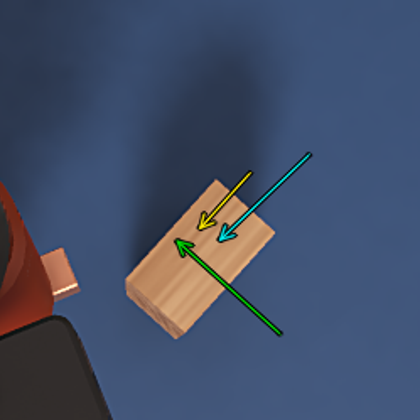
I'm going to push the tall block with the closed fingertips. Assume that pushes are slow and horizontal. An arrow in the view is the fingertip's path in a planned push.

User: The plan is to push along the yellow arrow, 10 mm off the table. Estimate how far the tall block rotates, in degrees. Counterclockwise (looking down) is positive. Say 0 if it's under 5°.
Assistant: 11
